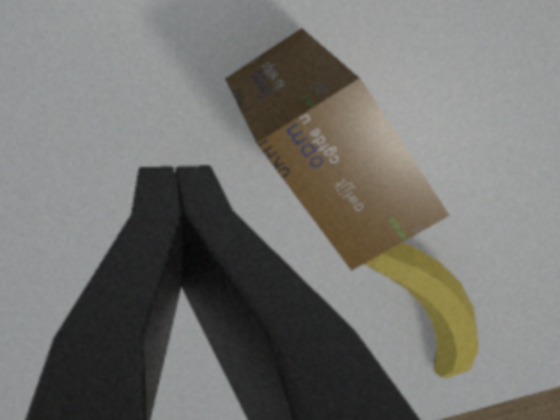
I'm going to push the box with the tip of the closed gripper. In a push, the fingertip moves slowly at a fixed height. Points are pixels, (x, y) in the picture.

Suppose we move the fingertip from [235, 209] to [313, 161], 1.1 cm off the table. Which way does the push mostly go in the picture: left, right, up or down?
right

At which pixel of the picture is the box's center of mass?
[324, 139]

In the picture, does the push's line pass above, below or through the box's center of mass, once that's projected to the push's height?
Below it

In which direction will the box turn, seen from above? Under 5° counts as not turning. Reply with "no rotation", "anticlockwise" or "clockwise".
anticlockwise
